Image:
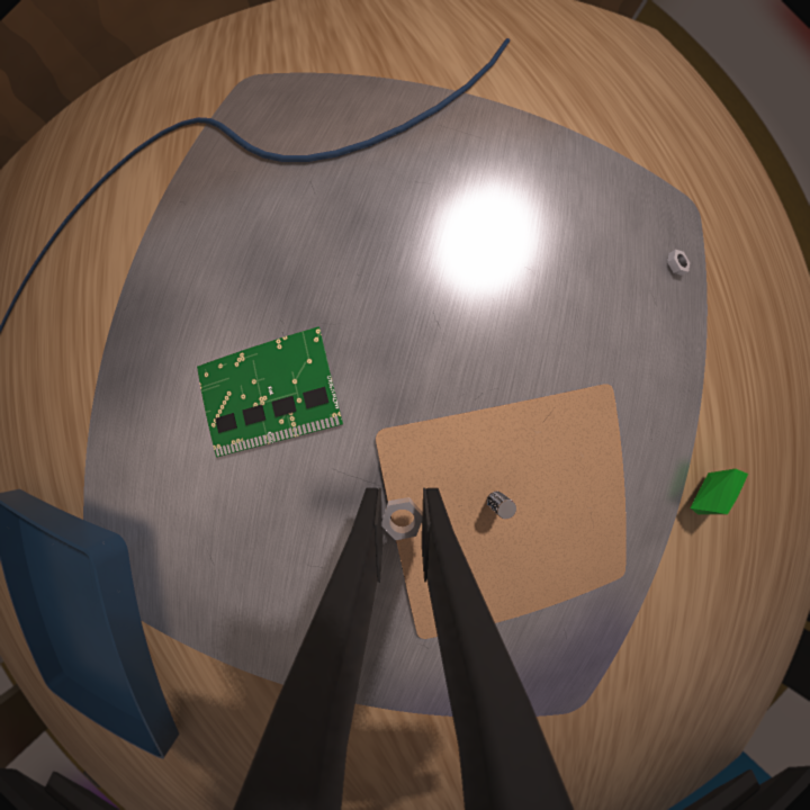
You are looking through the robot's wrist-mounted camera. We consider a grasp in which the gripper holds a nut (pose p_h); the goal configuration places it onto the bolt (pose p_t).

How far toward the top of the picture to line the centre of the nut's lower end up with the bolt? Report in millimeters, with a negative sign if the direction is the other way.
0.3
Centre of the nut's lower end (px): x=402, y=515
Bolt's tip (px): x=507, y=509
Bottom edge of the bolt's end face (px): x=506, y=519
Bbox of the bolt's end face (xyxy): [497, 500, 516, 519]
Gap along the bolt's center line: 1.2 mm
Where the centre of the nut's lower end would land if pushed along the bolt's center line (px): x=402, y=514
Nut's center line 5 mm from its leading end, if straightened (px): x=402, y=519
